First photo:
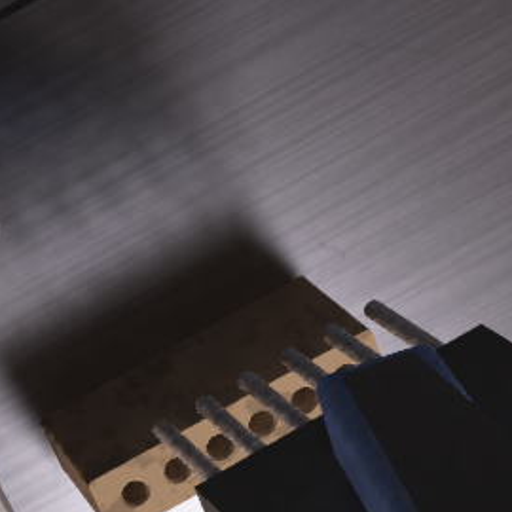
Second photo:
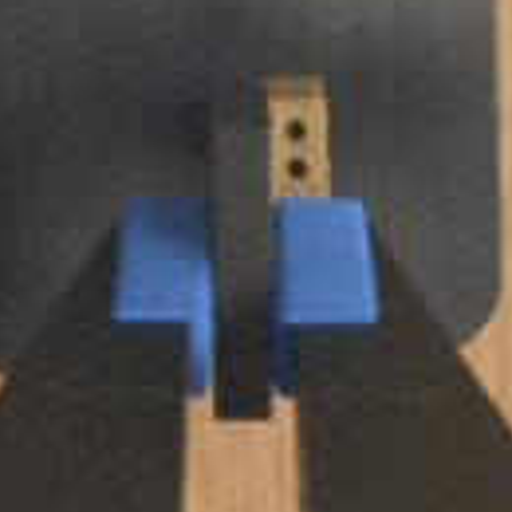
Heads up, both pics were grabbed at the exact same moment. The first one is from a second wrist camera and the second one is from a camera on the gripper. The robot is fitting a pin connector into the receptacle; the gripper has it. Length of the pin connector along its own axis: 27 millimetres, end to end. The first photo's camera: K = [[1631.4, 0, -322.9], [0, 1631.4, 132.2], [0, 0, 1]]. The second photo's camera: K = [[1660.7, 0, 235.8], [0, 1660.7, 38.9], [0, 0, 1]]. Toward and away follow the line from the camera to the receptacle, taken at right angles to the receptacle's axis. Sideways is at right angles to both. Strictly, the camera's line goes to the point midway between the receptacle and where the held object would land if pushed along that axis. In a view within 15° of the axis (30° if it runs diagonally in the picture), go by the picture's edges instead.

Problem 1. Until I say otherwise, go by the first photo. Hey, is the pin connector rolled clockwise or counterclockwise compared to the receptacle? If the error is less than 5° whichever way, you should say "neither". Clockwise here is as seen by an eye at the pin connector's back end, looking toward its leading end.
neither
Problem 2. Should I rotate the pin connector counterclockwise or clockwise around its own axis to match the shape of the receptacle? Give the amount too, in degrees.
Counterclockwise, 2.3°
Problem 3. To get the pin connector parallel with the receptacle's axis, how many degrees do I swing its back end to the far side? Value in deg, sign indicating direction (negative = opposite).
-0.9
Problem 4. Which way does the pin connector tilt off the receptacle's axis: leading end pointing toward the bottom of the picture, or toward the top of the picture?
Down
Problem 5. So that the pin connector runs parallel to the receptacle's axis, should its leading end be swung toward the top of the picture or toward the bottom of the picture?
Up
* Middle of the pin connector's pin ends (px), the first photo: (267, 367)
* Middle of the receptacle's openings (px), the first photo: (241, 435)
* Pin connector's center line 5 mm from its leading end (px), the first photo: (308, 400)
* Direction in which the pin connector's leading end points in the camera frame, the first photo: [-0.23, -0.31, 0.92]
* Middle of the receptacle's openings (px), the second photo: (298, 225)
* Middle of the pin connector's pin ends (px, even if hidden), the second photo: (243, 193)
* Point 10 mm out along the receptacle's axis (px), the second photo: (303, 261)
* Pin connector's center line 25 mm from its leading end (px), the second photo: (242, 267)
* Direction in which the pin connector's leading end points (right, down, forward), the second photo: [0.01, -0.13, 0.99]
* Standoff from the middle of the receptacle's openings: 1 mm
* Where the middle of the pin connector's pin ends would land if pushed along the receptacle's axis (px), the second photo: (243, 191)
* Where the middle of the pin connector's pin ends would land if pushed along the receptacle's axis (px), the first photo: (262, 362)
